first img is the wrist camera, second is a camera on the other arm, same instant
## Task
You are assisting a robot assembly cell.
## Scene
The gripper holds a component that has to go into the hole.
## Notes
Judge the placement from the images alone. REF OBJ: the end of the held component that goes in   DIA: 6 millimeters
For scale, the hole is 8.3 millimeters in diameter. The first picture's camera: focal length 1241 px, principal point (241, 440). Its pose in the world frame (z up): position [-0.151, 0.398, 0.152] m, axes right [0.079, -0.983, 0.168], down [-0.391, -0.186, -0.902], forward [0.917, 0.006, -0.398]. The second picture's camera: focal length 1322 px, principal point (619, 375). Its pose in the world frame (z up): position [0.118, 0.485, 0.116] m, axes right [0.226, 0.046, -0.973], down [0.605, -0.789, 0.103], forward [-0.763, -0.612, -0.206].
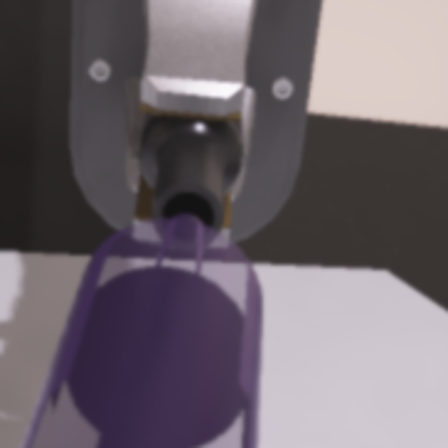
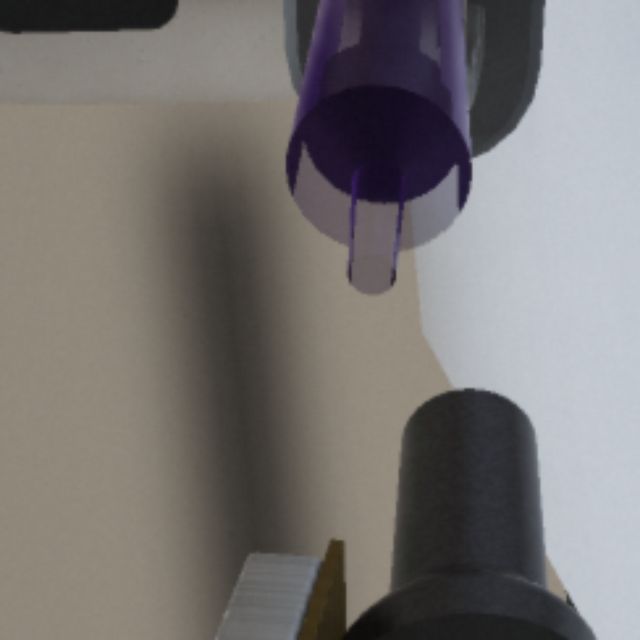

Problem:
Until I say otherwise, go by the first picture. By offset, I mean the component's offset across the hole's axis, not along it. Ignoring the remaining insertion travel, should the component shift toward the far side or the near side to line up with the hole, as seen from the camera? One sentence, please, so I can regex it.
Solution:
It should shift toward the far side.
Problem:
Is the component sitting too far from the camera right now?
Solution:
No
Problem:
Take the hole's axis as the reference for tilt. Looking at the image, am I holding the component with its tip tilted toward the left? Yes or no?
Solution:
No
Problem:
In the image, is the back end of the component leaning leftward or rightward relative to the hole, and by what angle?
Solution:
Leftward, 3°
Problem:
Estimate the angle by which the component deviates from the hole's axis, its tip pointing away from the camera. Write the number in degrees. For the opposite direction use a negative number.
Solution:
1
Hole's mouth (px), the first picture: (188, 217)
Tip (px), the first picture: (185, 231)
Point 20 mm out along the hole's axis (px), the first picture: (185, 271)
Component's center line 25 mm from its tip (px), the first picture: (170, 311)
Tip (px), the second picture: (371, 274)
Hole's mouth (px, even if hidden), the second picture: (469, 445)
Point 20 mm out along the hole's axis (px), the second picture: (469, 327)
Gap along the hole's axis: 29.3 mm
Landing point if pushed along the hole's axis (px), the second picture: (349, 438)
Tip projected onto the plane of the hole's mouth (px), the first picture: (189, 156)
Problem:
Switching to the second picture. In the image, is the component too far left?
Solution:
Yes
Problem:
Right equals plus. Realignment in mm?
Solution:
9.7 mm
